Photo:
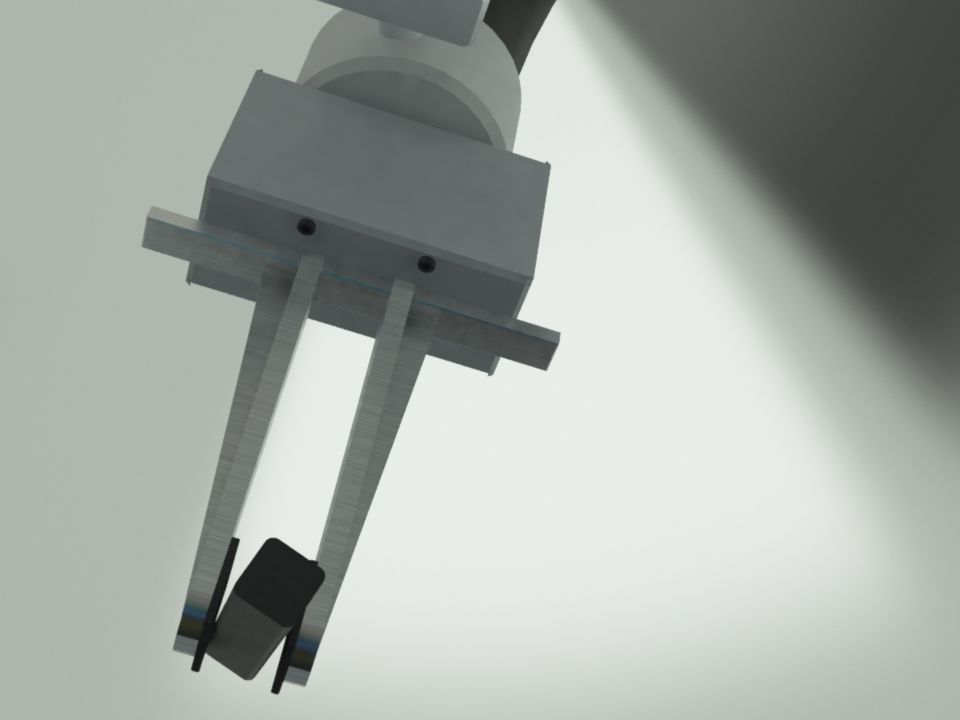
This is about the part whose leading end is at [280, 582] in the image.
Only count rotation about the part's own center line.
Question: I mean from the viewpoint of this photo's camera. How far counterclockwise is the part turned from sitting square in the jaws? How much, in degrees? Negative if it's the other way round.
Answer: -18
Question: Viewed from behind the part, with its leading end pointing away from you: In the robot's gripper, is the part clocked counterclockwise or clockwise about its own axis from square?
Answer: counterclockwise
